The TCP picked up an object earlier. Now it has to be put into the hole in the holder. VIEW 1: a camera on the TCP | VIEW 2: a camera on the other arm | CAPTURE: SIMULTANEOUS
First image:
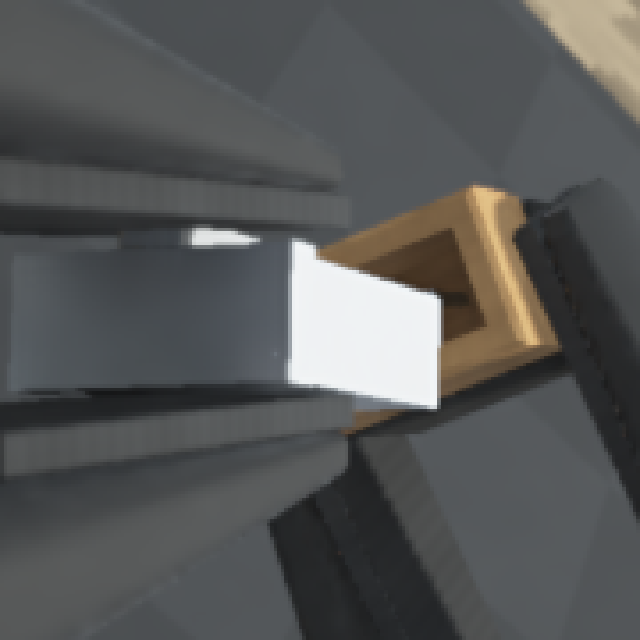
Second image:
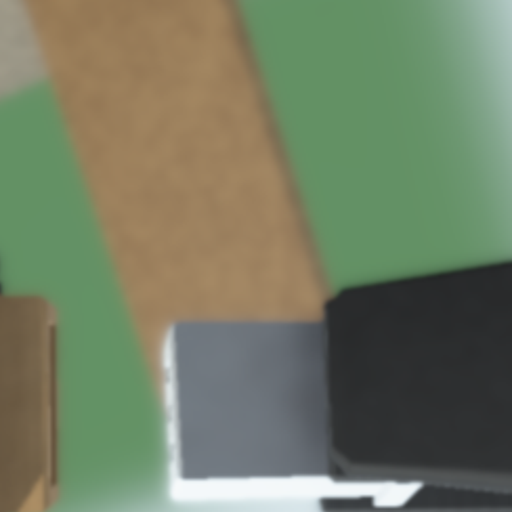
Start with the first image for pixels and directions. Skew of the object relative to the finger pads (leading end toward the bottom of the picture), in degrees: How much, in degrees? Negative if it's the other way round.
7
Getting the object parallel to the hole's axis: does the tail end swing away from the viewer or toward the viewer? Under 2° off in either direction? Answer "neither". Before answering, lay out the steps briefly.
If it were straight, the object would be seen about 24° from end-on
It's seen about 27° from end-on
Its tail end leans 27 - 24 = 3° away from the viewer, so its leading end points toward the viewer
So: Toward
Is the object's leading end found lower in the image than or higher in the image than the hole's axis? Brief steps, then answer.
Leading end at x=330, y=357, hole at x=369, y=316
Gap along the axis ≈ 8.7 mm
Pushed straight in, it lands at x=396, y=357
Its miss has a component of 40.4 px toward the bottom of the picture
Scale that way ≈ 18.32 px/mm
Offset = 40.4 / 18.32 = 2.2 mm
So: Lower
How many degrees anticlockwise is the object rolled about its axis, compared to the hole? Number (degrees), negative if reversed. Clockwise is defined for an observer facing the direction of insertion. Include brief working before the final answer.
Across its leading end, its midline runs from x=329, y=411 to x=331, y=303
Matched to the hole, that would run from x=345, y=408 to x=315, y=307
So it's rolled about 19° clockwise
So: -19
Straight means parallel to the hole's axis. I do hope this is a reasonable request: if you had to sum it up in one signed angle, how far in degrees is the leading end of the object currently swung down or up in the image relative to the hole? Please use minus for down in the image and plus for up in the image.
-6°
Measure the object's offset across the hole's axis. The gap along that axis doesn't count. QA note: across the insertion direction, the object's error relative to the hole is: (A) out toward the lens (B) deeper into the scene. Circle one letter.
A
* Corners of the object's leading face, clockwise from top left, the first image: x=224, y=308, x=441, y=299, x=439, y=408, x=222, y=414
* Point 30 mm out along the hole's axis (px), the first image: x=85, y=302
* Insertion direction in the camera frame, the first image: [0.22, 0.02, 0.97]
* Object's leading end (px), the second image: x=169, y=411
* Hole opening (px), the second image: x=53, y=404
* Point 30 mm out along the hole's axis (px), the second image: x=450, y=399
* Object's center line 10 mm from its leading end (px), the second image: x=303, y=409
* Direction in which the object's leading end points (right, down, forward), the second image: [-0.99, 0.01, -0.14]
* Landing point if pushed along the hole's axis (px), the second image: x=50, y=413
